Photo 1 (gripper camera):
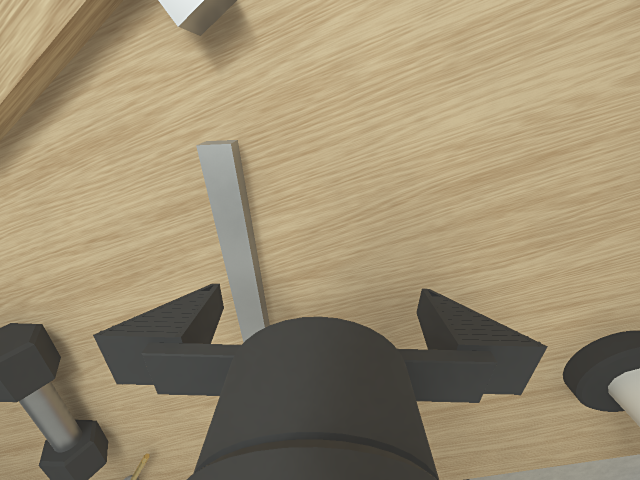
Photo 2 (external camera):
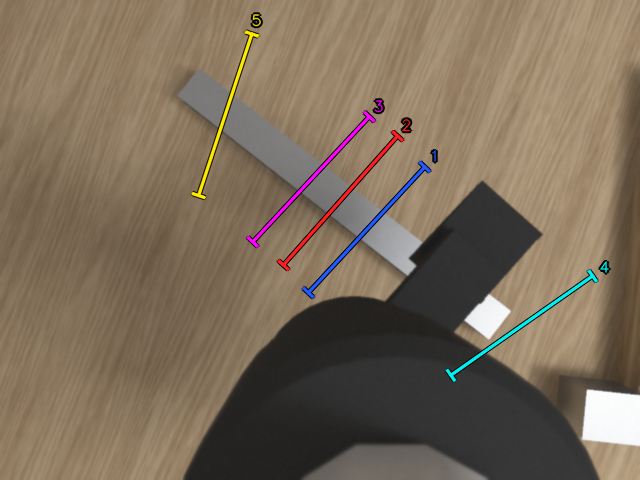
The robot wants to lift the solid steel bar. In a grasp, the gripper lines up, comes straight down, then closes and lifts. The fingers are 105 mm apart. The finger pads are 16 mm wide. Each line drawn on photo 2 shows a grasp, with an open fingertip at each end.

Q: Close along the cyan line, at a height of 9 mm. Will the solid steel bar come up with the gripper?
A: No
